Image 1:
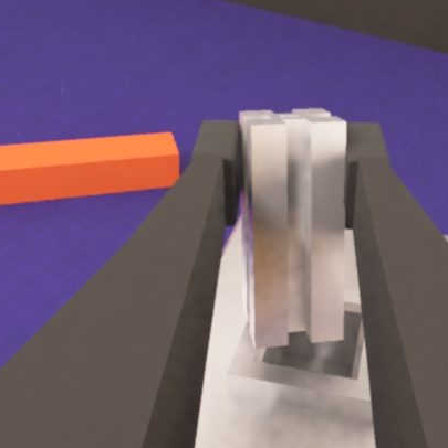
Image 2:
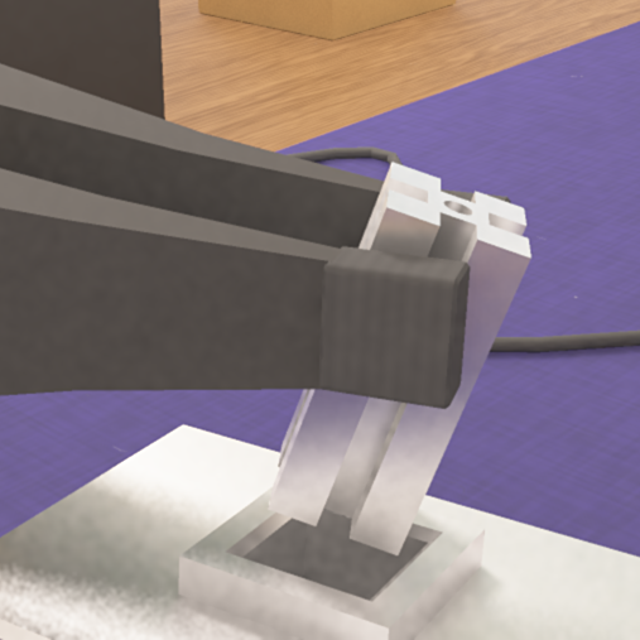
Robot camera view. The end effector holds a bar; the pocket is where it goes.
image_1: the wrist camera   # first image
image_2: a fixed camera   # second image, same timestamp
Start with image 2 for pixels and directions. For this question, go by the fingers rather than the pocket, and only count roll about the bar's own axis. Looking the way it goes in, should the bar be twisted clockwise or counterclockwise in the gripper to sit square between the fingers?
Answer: It should be twisted clockwise in the gripper.
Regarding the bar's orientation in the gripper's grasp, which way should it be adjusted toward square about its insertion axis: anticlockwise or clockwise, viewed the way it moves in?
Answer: Clockwise
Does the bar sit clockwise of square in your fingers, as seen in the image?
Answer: No
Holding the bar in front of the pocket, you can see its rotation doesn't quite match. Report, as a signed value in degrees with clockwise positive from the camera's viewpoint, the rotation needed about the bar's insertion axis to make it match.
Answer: +24 degrees
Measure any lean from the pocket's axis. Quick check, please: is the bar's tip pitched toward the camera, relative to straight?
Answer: No
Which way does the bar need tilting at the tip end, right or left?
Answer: Right
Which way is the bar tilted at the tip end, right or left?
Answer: Left
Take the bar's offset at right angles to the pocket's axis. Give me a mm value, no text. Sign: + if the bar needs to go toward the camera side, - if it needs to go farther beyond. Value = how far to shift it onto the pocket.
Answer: 6
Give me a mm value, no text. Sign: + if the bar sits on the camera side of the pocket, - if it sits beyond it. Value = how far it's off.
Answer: -6
